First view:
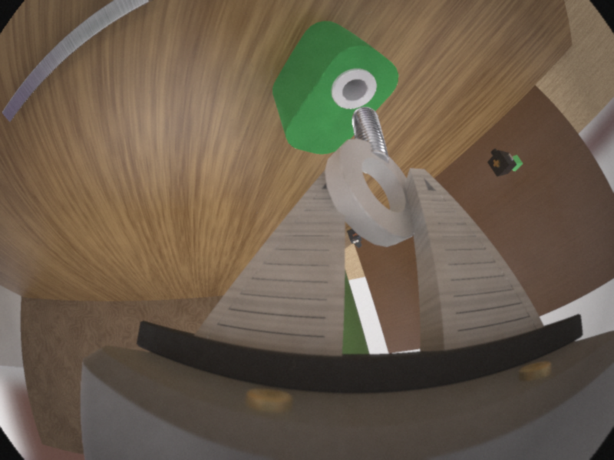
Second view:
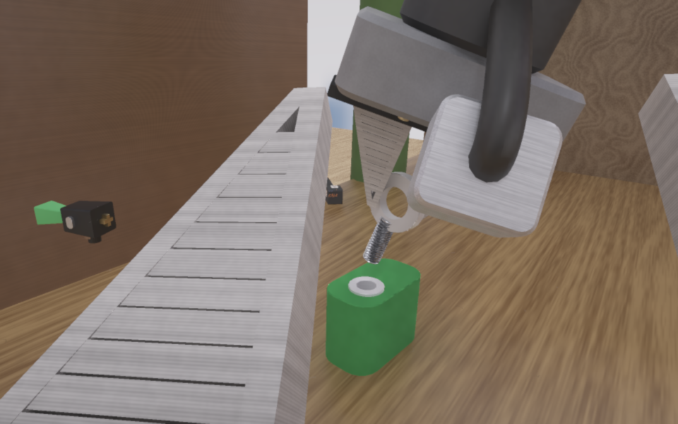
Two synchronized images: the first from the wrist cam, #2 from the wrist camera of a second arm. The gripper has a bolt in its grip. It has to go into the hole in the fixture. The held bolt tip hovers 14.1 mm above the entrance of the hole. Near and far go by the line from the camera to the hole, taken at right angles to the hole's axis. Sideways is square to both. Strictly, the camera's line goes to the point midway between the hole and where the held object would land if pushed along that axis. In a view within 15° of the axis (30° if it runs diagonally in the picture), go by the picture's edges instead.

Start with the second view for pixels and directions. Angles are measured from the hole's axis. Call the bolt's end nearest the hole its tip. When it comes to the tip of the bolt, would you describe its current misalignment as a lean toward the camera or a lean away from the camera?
Away

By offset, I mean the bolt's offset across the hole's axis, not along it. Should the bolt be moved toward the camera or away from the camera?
toward the camera
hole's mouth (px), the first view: x=355, y=90
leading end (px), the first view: x=364, y=117
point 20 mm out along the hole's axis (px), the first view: x=376, y=119
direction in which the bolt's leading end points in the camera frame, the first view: [0.08, -0.87, 0.49]
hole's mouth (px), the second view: x=366, y=284
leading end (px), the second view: x=371, y=258
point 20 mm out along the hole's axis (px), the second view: x=368, y=251
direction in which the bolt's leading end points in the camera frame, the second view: [-0.33, 0.83, 0.45]
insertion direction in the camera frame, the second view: [-0.03, 0.94, 0.34]
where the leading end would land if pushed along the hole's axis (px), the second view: x=369, y=281
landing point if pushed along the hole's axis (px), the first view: x=351, y=97

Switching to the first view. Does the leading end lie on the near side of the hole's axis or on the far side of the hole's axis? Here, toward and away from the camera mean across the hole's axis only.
far side

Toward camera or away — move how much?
1.9 mm toward the camera.
